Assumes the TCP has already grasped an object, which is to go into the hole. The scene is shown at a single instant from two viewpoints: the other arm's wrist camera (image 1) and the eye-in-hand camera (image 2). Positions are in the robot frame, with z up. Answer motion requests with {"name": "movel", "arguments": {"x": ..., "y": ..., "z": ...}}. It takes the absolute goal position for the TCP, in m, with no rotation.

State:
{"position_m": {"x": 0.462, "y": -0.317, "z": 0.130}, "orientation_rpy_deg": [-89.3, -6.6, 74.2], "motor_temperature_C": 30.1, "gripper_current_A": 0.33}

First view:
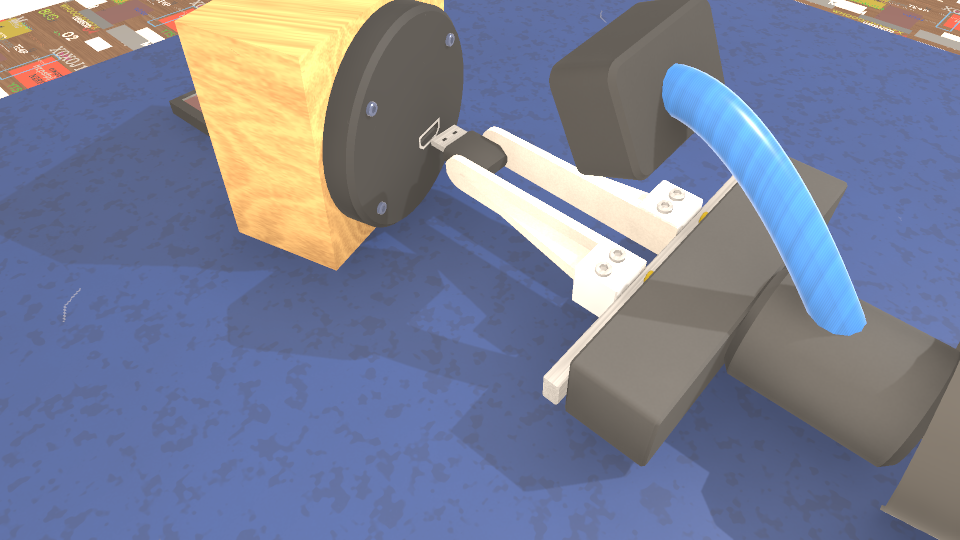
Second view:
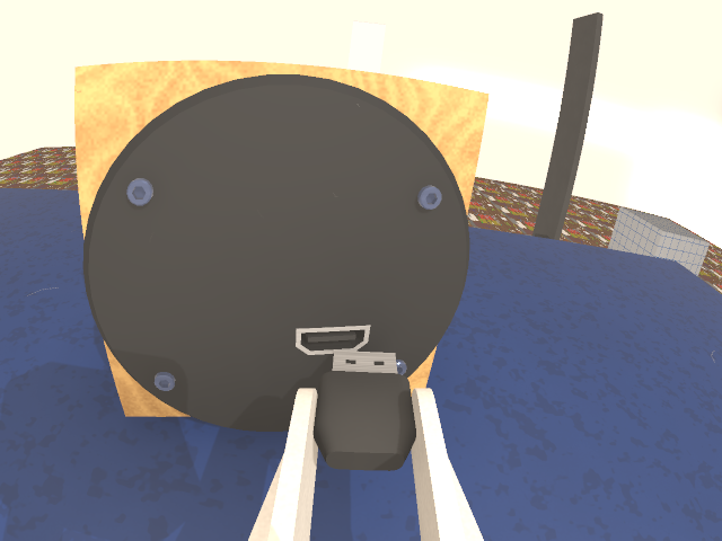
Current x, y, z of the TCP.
{"x": 0.462, "y": -0.317, "z": 0.130}
